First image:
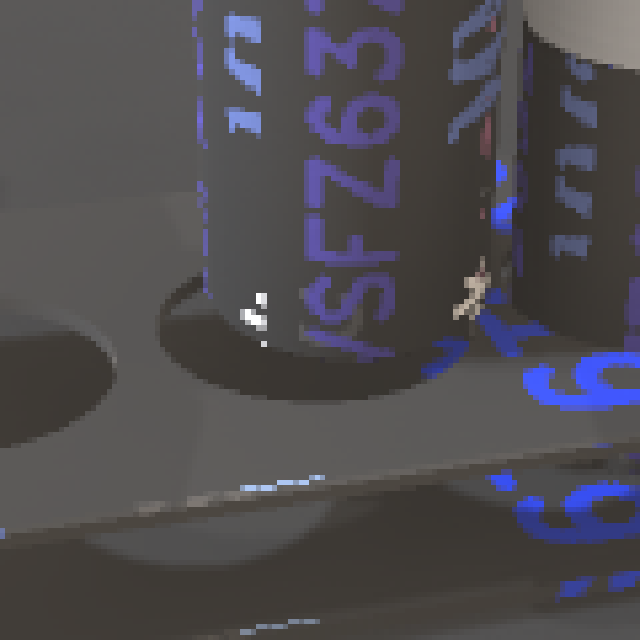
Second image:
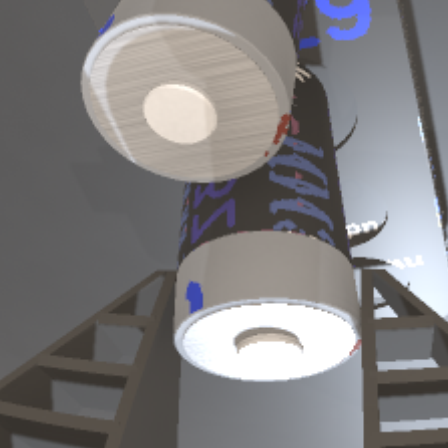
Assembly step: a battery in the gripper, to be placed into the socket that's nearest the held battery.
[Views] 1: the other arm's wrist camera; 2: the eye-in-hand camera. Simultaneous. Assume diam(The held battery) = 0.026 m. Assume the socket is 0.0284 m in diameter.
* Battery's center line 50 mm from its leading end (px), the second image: (269, 347)

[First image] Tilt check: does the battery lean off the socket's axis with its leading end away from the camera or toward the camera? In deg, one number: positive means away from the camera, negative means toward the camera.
7

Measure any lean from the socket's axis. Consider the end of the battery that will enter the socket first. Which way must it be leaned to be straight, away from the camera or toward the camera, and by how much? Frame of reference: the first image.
Toward the camera, 7°
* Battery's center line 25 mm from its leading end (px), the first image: (349, 34)

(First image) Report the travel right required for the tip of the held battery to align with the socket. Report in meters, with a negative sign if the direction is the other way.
-0.0029

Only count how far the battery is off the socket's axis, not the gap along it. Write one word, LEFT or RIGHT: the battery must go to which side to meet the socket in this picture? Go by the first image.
LEFT
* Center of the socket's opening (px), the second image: (286, 113)

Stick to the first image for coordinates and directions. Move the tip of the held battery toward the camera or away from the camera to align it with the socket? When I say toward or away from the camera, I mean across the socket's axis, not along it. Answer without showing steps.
Toward

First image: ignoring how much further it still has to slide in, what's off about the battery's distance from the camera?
it's too far
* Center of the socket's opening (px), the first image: (315, 323)
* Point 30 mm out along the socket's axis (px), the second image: (272, 234)
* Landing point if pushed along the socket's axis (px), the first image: (347, 299)
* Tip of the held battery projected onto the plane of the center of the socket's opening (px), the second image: (262, 101)
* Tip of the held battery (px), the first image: (347, 279)
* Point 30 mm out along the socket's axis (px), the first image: (315, 4)
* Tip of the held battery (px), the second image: (261, 107)
